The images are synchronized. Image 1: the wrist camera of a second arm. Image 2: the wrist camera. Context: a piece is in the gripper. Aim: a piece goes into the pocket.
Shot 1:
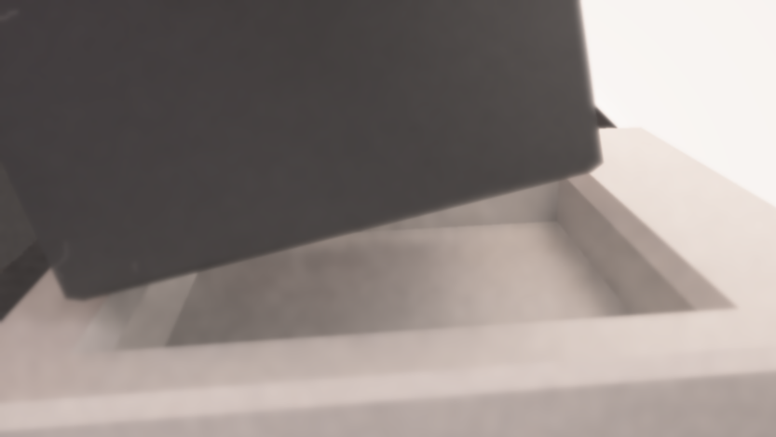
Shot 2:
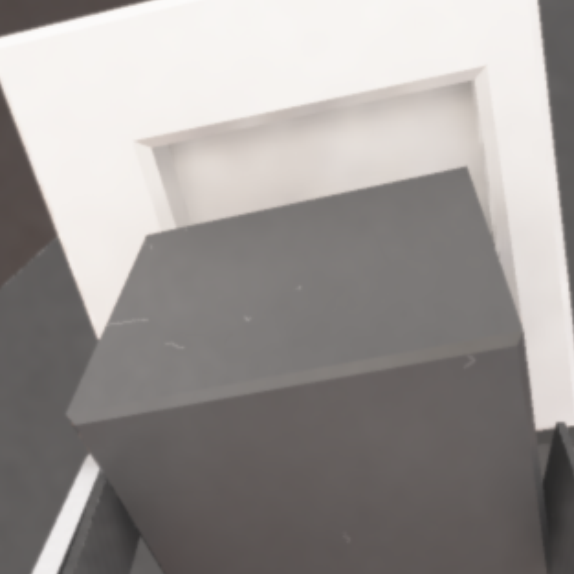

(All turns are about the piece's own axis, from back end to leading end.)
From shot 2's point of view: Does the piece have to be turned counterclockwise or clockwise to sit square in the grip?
clockwise

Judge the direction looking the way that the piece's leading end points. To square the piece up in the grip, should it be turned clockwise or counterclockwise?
clockwise

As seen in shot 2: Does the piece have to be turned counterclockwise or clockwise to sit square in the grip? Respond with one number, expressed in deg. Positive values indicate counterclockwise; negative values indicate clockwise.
-13
